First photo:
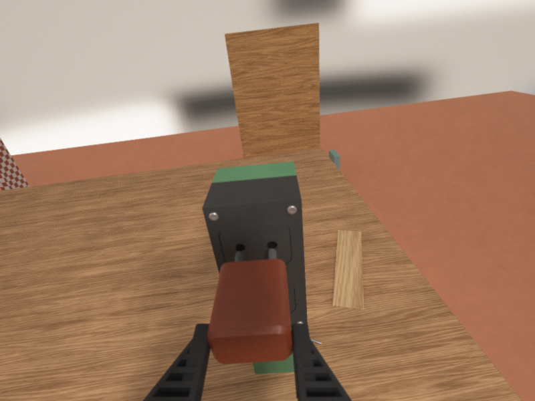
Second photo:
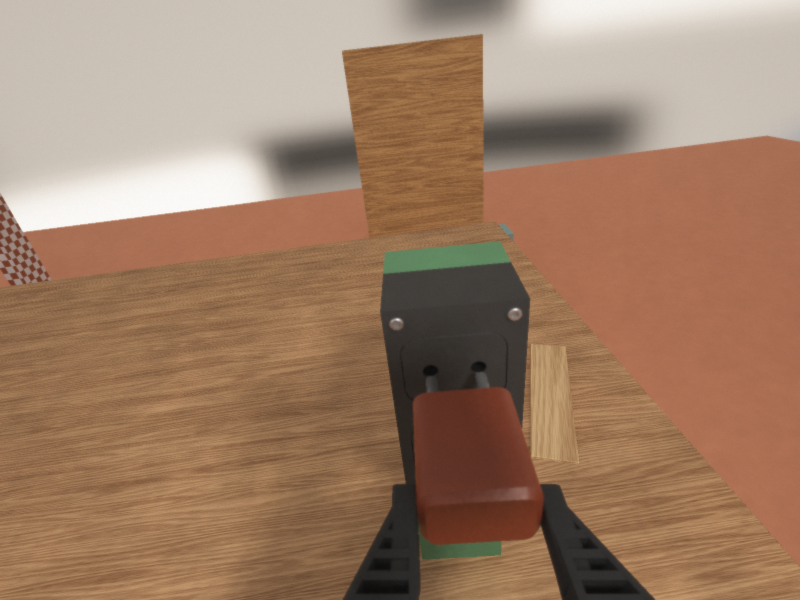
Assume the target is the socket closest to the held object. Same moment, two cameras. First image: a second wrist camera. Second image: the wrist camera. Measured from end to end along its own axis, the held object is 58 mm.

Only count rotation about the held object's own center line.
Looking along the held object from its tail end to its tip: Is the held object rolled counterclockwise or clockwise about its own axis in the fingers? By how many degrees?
Counterclockwise, 6°

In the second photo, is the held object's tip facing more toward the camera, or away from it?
Away

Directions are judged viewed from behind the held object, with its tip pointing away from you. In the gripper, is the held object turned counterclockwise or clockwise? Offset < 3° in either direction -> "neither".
Counterclockwise

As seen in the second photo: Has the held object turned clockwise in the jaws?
No

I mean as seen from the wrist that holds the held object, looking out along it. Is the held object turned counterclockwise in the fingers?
Yes
